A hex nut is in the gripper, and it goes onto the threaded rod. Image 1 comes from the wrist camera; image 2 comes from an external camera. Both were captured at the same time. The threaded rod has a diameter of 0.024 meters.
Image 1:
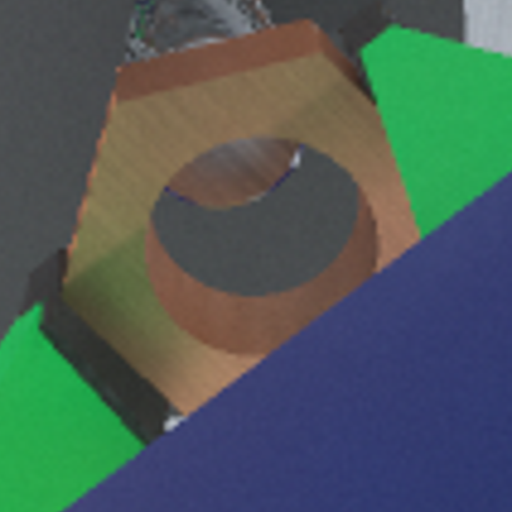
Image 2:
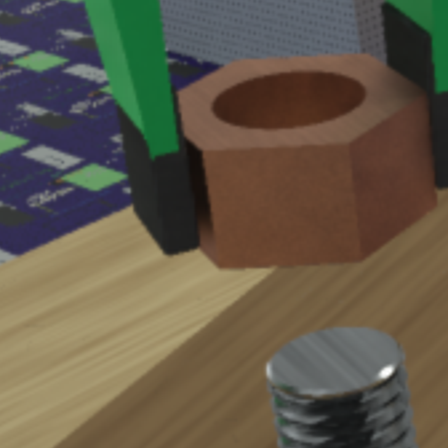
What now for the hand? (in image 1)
Swing the hex nut's tail end 2.1° to the right, pivoting on its leading end. Move the hex nut 2.6 mm to the left and 2.8 mm toward the top of the picture. Then slide it straight on.
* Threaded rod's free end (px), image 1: [220, 125]
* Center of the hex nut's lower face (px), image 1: [254, 197]
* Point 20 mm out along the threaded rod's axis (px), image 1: [229, 163]
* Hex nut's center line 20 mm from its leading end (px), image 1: [261, 248]
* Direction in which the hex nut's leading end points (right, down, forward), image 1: [0.00, -0.29, 0.96]
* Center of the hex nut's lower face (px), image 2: [303, 214]
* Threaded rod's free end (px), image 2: [334, 357]
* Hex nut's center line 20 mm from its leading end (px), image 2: [289, 101]
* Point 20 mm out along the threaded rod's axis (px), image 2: [317, 250]
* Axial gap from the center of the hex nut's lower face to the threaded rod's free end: 25.2 mm
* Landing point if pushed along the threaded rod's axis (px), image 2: [325, 348]
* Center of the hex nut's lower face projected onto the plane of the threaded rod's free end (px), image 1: [239, 145]
